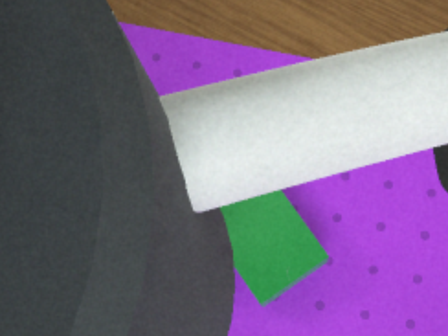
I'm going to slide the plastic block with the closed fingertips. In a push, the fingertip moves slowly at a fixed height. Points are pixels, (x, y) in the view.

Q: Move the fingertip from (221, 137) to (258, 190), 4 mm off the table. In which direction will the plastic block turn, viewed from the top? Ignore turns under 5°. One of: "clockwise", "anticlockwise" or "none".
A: clockwise

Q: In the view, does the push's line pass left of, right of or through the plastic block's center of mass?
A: Right of it
